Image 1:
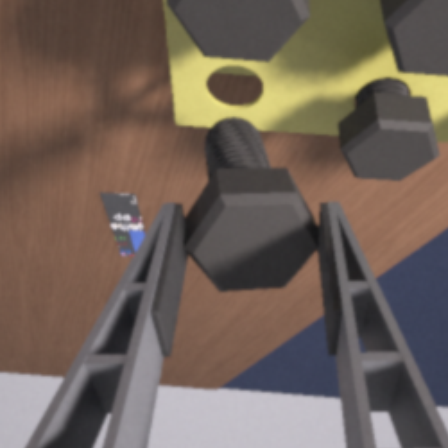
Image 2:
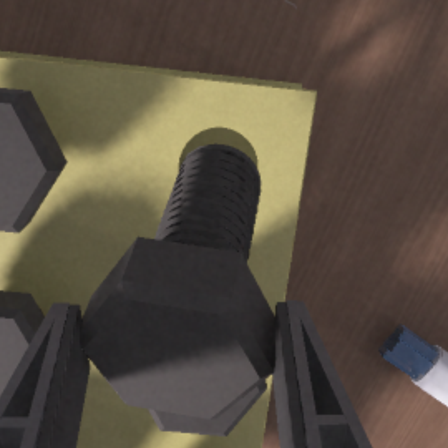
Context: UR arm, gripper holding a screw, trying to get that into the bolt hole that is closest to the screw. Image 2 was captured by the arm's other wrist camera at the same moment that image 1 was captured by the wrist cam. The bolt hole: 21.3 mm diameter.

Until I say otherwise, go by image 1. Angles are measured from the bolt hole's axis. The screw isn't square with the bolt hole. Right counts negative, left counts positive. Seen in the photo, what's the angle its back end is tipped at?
-7°

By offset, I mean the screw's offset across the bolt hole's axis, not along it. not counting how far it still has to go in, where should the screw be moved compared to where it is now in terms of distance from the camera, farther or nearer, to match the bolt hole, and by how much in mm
nearer, 1.3 mm

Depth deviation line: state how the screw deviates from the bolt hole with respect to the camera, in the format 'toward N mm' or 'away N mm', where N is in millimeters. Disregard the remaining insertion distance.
away 1.3 mm

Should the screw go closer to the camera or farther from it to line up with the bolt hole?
Closer

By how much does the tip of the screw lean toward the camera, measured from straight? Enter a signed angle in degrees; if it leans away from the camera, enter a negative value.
-23°

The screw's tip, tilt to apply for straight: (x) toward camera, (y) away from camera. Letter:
x

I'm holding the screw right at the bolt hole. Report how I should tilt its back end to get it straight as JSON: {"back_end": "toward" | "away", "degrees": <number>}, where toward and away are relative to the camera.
{"back_end": "away", "degrees": 23}
